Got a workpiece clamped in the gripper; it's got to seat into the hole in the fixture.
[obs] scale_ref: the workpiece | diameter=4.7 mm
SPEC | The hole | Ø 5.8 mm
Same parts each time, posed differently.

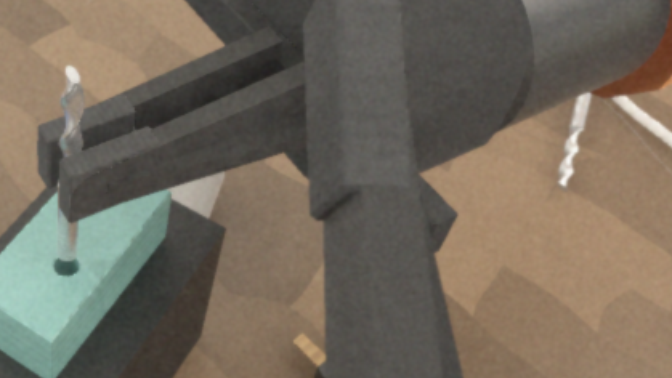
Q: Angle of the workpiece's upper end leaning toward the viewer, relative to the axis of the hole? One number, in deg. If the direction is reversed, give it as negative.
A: 0
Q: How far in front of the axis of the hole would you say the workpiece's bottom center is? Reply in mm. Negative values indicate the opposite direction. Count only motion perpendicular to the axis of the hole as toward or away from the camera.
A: 0
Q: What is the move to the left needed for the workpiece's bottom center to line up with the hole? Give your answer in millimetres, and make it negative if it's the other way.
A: 0
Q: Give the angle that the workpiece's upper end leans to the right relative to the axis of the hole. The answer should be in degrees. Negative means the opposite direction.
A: 0
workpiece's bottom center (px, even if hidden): (67, 253)
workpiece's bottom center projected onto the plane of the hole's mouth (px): (66, 264)

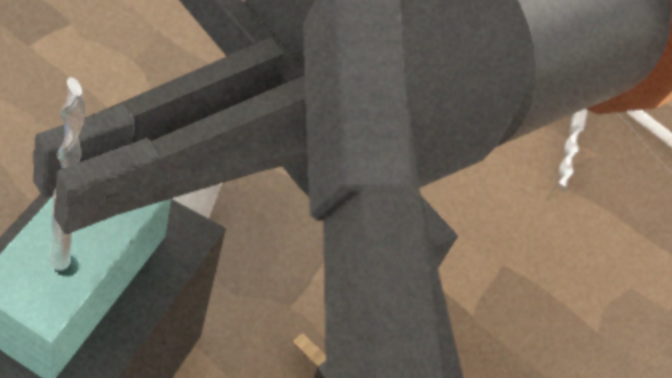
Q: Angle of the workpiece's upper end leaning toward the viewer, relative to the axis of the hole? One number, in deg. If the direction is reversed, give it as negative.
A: +1
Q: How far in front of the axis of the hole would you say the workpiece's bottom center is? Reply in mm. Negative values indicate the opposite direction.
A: +3
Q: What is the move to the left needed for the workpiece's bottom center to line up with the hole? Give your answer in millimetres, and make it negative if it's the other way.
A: -2
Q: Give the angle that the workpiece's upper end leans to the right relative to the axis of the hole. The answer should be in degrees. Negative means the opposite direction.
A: +2
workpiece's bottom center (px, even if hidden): (59, 262)
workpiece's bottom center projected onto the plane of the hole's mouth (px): (59, 275)

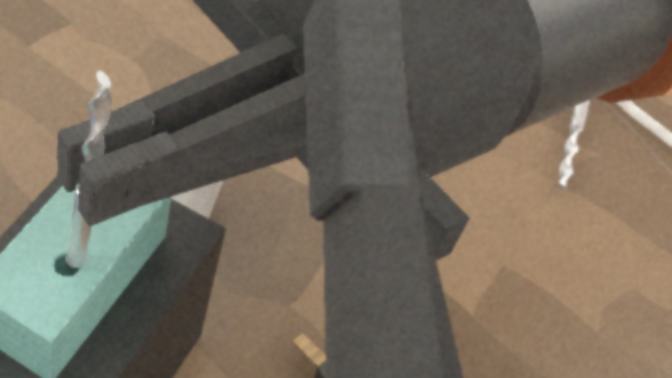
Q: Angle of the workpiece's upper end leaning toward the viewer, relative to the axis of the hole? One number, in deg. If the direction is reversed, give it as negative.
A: -2
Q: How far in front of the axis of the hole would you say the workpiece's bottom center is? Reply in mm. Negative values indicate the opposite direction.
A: -1
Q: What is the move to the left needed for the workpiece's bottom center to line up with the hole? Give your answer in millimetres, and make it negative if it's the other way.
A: +2
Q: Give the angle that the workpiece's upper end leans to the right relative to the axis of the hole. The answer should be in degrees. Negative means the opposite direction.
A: +4
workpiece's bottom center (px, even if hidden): (75, 260)
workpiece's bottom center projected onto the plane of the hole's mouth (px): (75, 261)

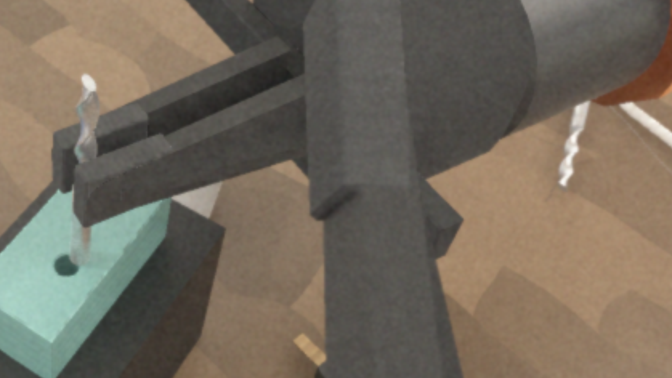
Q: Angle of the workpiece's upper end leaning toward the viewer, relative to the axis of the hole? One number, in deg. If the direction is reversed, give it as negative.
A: 0
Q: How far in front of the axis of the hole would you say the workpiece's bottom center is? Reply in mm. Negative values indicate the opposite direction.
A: -2
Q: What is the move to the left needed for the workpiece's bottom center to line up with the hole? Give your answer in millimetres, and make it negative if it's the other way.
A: +3
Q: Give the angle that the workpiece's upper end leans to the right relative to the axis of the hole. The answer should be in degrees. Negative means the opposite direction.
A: 0
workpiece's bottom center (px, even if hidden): (79, 258)
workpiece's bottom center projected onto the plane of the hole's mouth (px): (79, 258)

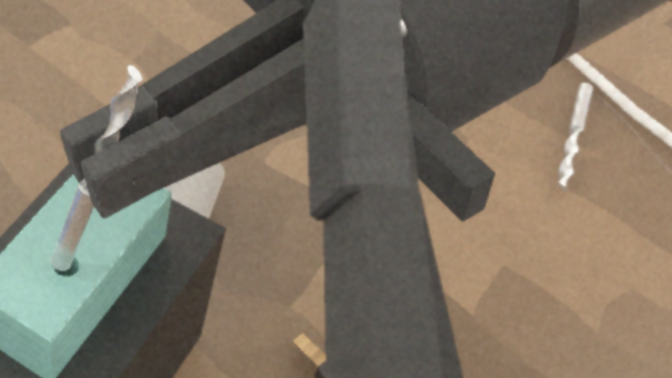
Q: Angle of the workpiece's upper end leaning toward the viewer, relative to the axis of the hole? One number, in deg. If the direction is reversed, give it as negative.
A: -6
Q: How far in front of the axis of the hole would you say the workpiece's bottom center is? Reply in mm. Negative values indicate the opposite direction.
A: +1
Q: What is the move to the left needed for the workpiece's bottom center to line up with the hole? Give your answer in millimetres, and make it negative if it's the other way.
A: -2
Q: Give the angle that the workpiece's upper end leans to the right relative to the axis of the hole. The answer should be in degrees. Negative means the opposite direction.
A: +13
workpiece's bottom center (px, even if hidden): (60, 263)
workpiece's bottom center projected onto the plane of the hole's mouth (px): (59, 270)
